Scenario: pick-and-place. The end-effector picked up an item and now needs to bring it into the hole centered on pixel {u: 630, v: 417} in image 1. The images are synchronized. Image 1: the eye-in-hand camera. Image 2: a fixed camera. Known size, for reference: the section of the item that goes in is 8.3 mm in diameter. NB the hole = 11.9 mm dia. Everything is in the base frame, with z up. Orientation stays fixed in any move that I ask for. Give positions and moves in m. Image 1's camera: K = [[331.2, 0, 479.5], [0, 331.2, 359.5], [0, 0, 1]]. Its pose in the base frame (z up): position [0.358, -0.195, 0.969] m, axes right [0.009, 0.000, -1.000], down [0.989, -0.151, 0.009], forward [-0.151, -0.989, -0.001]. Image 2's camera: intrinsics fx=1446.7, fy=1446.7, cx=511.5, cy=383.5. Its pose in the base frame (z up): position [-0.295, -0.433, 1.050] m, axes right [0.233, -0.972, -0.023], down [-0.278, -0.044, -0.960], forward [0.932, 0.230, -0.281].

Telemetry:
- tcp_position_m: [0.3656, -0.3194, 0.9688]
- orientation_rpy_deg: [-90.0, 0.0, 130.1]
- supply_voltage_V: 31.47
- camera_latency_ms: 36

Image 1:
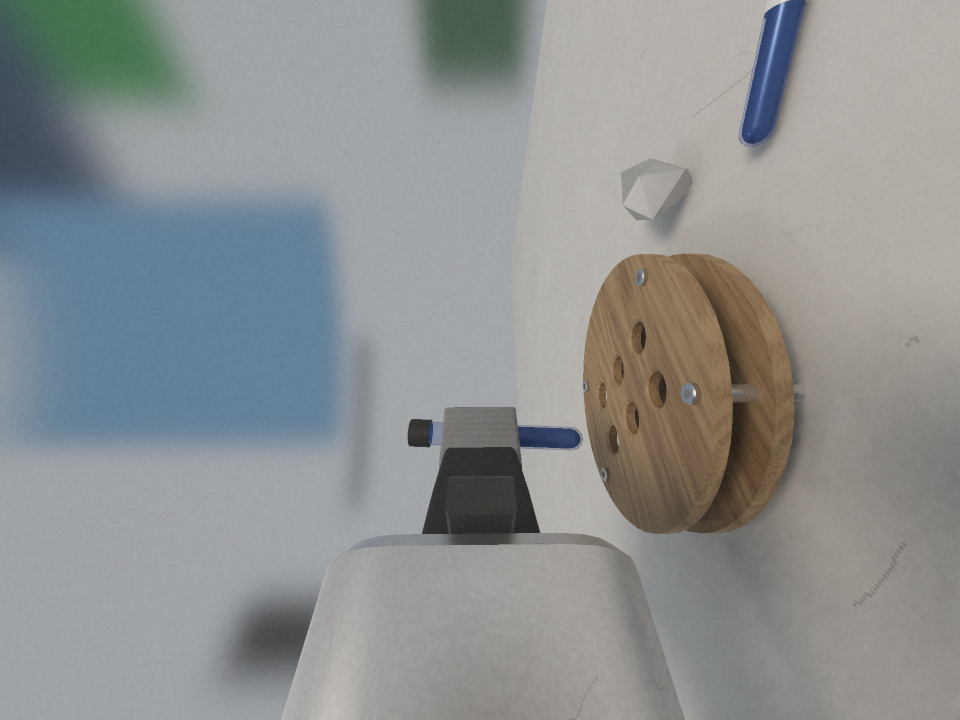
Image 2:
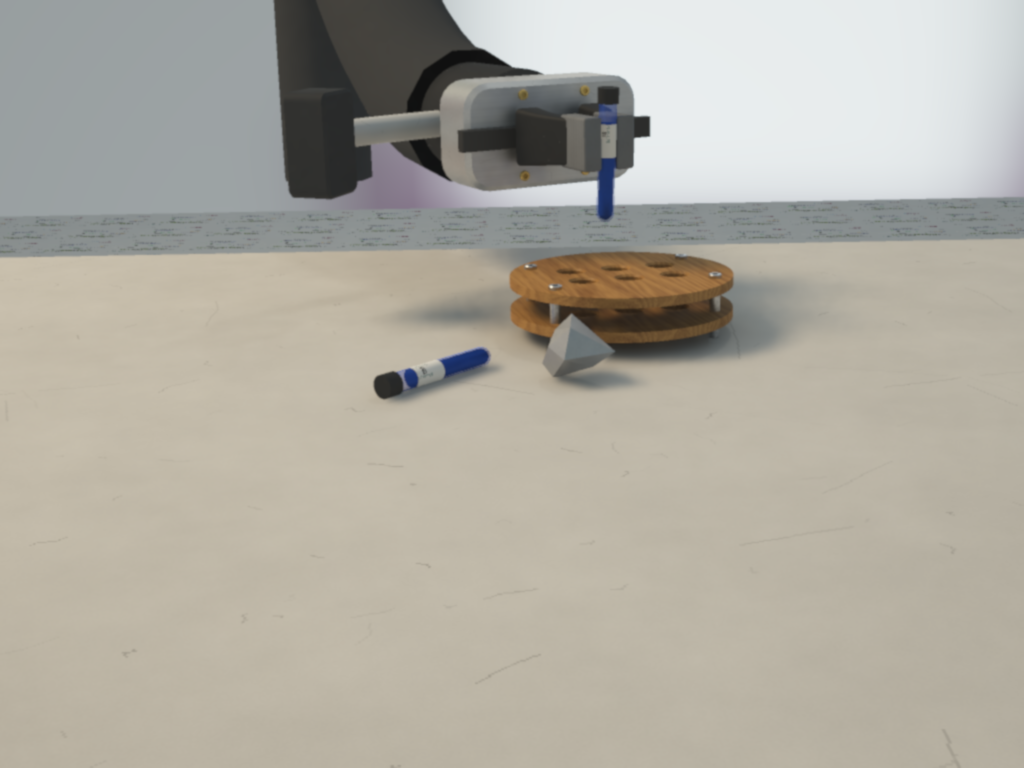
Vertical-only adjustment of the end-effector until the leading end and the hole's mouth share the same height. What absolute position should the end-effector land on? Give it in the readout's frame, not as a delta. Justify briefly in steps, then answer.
Now at [0.3656, -0.3194, 0.9688]
Move by [0.0000, 0.0000, -0.0206]
x: 0.3656 + 0.0000 = 0.3656
y: -0.3194 + 0.0000 = -0.3194
z: 0.9688 - 0.0206 = 0.9482
Answer: [0.3656, -0.3194, 0.9482]
